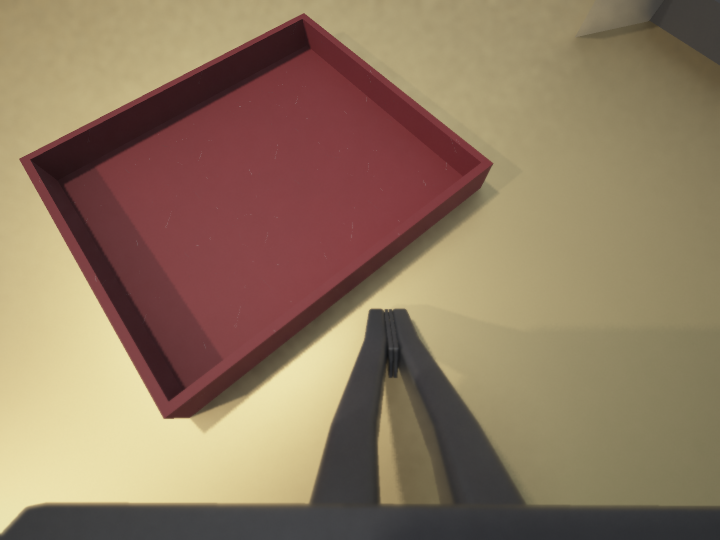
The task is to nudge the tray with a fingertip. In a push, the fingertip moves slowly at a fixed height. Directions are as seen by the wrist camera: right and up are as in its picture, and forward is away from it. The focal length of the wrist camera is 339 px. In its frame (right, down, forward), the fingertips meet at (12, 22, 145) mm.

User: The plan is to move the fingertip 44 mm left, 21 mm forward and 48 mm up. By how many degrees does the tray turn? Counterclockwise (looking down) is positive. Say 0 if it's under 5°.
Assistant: 0
